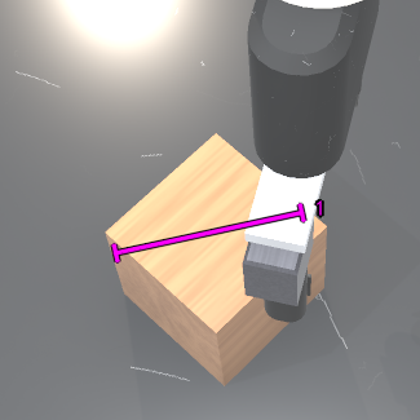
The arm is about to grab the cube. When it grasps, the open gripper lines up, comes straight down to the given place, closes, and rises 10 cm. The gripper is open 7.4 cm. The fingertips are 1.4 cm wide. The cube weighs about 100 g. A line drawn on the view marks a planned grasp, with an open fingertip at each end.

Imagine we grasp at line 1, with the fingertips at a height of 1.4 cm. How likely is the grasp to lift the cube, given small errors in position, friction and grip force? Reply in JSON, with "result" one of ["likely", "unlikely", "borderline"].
{"result": "unlikely"}
